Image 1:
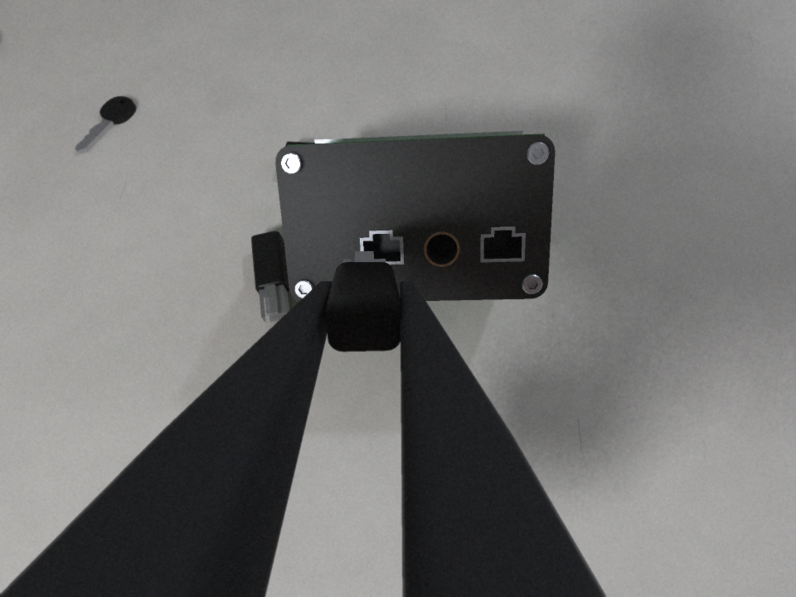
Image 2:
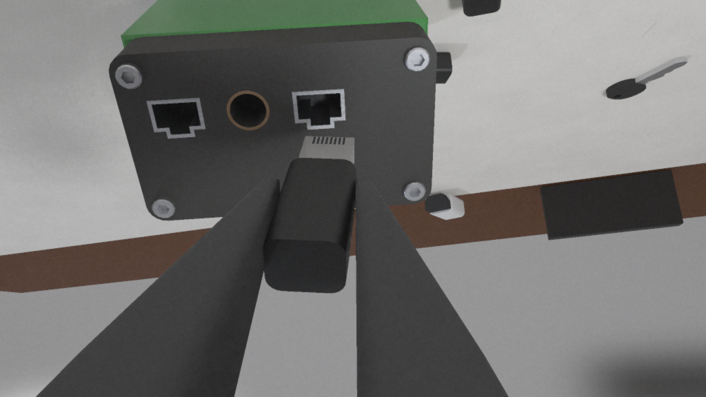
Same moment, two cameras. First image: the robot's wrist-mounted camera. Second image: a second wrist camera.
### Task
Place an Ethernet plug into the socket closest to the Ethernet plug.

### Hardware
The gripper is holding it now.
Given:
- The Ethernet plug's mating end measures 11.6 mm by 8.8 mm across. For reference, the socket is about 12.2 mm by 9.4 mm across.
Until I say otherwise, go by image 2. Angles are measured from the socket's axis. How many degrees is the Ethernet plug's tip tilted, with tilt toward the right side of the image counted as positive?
7.3°

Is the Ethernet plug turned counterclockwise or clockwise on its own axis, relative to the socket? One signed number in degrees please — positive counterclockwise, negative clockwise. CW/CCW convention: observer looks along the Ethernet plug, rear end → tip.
-2.5

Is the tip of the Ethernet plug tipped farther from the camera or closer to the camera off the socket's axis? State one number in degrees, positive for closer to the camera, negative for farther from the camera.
+0.5
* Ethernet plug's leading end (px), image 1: (364, 270)
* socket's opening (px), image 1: (381, 251)
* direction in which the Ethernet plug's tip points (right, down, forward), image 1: [-0.07, -0.29, 0.96]
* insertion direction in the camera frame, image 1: [0.06, -0.30, 0.95]
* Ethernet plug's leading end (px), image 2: (330, 148)
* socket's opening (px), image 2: (319, 106)
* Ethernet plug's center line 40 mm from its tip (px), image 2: (307, 251)
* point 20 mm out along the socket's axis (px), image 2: (320, 137)
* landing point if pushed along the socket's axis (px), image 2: (327, 106)
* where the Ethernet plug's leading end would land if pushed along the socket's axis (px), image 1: (375, 251)

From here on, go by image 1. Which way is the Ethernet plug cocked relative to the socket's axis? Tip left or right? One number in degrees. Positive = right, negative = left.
-7.3
